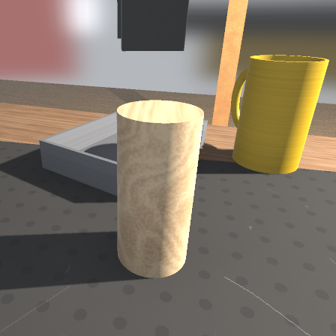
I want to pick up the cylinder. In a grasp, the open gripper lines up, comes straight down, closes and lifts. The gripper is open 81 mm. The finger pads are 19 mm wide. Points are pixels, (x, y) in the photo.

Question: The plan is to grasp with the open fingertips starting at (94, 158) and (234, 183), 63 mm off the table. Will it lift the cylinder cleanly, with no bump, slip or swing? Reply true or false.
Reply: true
